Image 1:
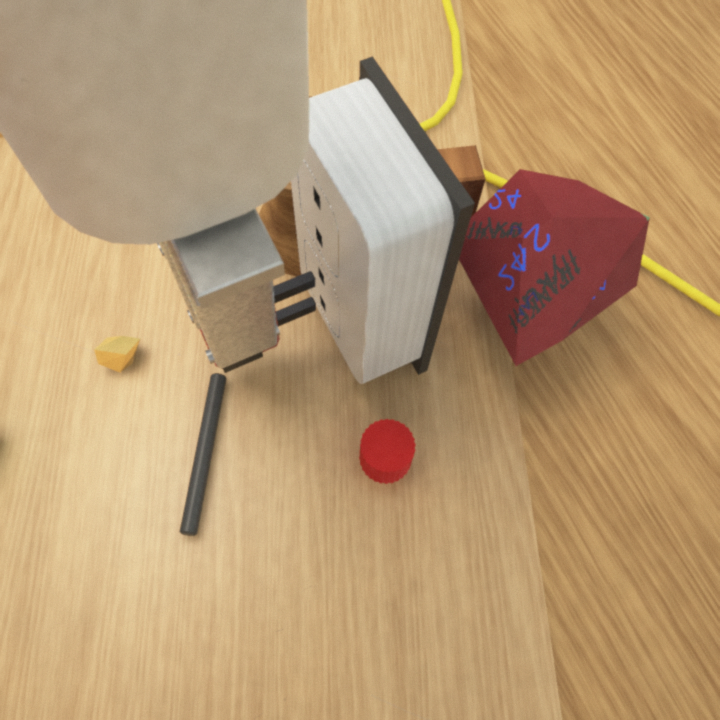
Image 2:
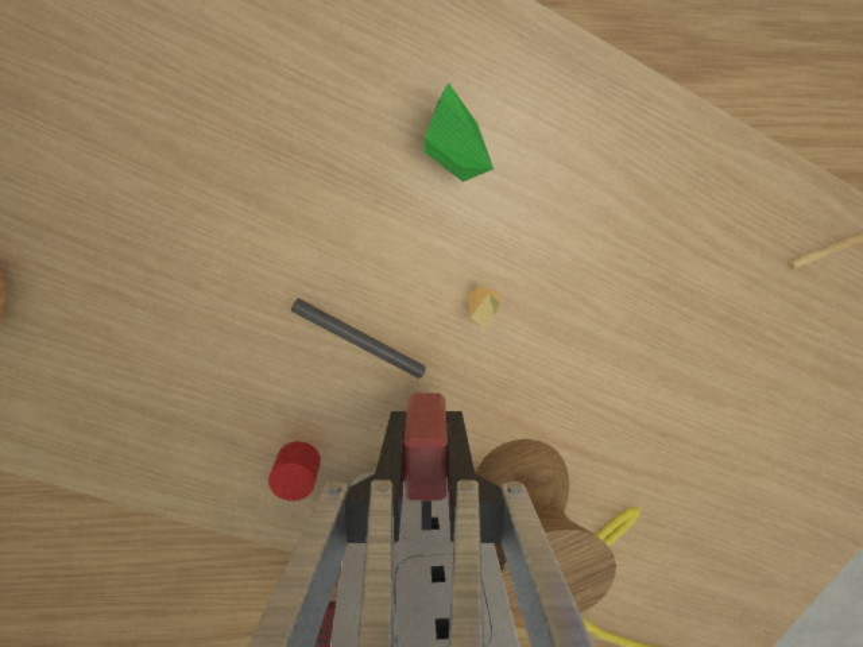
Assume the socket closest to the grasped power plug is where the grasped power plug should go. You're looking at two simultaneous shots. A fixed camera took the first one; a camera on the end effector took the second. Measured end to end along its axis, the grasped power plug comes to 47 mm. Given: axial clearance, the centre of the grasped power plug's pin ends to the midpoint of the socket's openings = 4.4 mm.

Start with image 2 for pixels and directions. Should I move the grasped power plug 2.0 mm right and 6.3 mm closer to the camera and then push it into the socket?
No. That move goes the wrong way. Twist the grasped power plug 4 degrees counterclockwise, as seen from its back end. Move the grasped power plug 2.0 mm right and 6.3 mm farther from the camera. Then push it straight in.
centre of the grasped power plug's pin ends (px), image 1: [314, 291]
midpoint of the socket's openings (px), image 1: [322, 290]
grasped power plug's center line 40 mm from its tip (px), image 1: [220, 330]
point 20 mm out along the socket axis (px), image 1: [277, 309]
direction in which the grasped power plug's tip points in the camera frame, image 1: [0.89, -0.40, 0.20]
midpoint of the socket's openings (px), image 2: [431, 505]
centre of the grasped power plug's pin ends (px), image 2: [426, 507]
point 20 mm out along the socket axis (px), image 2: [431, 468]
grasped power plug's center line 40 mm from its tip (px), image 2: [426, 428]
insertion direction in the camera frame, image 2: [0.00, 0.95, 0.32]
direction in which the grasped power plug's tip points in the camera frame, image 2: [0.00, 0.95, 0.32]
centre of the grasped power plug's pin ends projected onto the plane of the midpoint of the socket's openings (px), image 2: [426, 515]
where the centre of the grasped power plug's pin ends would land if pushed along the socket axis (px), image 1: [324, 287]

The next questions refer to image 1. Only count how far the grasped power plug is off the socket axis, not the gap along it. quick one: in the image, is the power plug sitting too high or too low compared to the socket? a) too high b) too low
a

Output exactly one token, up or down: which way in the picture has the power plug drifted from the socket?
up
